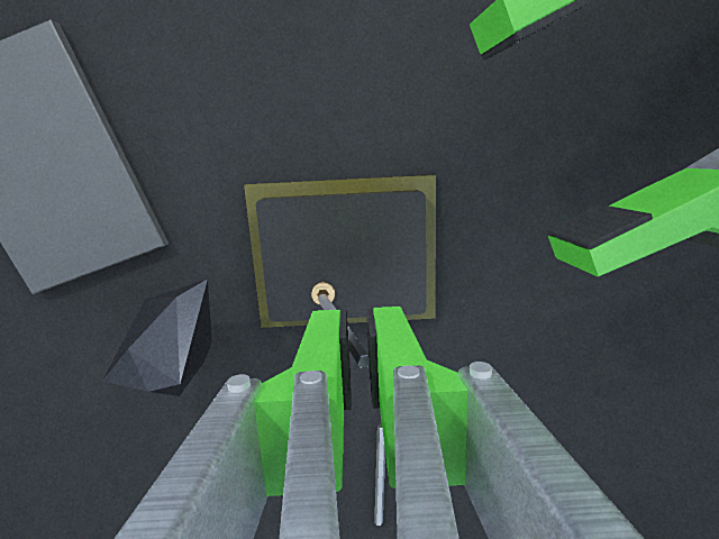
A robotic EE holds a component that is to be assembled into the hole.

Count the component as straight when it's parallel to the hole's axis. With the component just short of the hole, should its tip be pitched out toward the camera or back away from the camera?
Out toward the camera

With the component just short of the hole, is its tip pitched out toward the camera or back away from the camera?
Back away from the camera

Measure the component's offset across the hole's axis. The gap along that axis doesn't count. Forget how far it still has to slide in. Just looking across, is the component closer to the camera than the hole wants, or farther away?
farther away

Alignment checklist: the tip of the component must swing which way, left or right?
right

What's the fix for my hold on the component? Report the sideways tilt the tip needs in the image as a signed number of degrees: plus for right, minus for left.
14°

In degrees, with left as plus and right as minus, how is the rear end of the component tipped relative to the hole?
-14°
